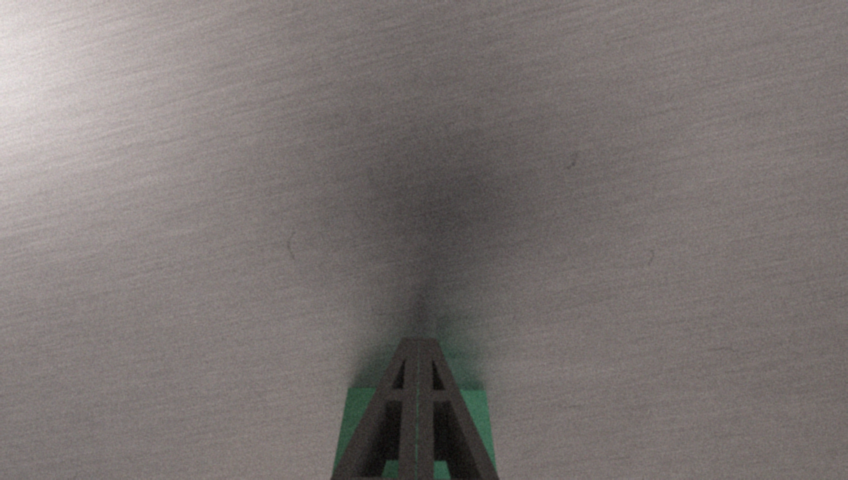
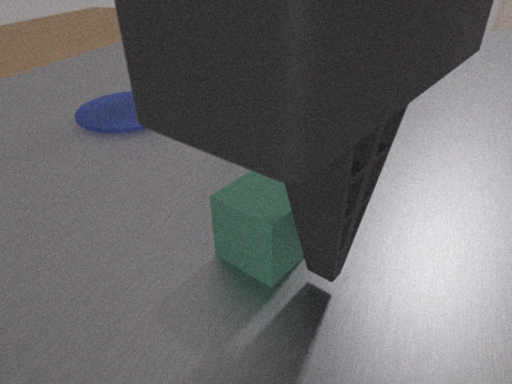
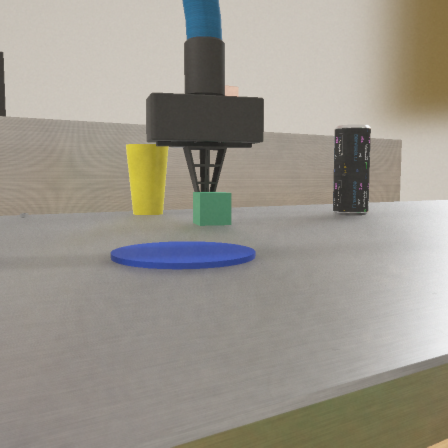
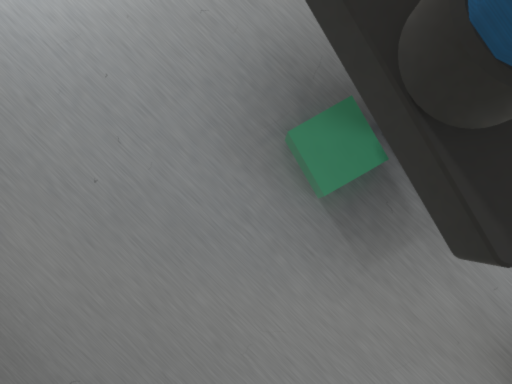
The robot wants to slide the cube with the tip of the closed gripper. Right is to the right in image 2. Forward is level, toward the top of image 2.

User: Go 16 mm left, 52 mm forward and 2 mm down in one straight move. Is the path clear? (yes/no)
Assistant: no
